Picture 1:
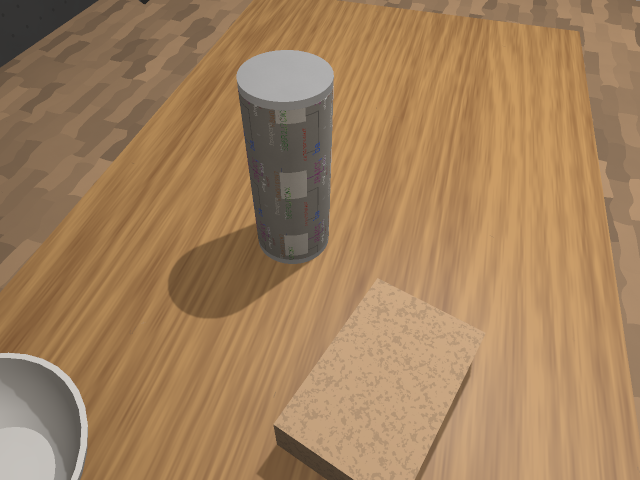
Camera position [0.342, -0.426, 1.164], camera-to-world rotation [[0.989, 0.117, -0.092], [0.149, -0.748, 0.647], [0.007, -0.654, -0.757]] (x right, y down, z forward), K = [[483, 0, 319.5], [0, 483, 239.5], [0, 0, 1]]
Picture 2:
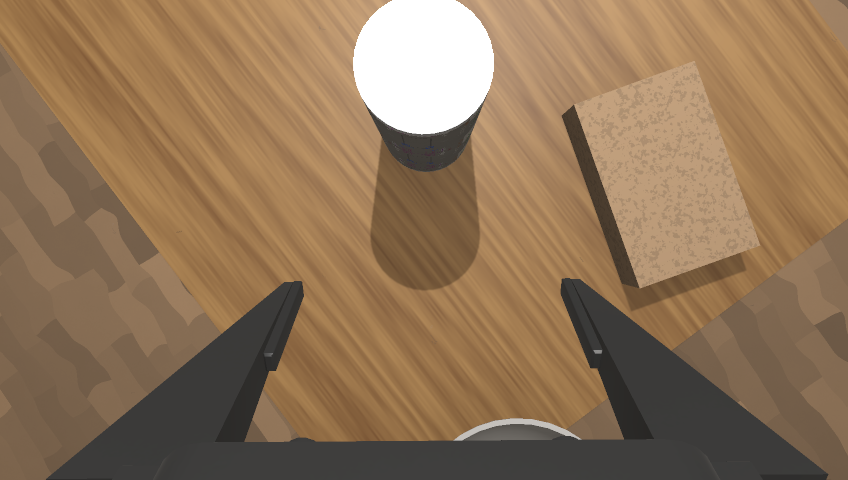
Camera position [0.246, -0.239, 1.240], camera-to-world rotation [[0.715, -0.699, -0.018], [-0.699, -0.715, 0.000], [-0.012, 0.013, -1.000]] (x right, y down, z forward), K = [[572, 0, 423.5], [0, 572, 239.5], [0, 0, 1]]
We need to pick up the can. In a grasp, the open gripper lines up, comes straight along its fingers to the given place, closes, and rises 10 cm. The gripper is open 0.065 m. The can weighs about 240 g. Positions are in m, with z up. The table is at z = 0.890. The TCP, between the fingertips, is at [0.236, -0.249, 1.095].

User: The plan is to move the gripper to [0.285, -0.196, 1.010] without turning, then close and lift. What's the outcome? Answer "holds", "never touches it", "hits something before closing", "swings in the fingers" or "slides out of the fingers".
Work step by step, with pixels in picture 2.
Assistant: Open fingertips: [345, 88] and [507, 86]
Their height above the table: 0.120 m
Way in: clear.
The fingers overlap it by 0.017 m from their tips.
Width at the pads: 0.051 m
Once gripped, the pads press on it about 10° from head-on.
Weight: about 240 g
Center of mass: [425, 103]
The pads can hold that.
Answer: holds

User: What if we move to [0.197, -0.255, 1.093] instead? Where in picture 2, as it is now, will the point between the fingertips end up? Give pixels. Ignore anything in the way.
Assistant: [339, 411]

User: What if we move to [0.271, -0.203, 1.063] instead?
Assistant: [409, 91]

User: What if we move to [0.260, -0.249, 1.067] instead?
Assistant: [487, 222]
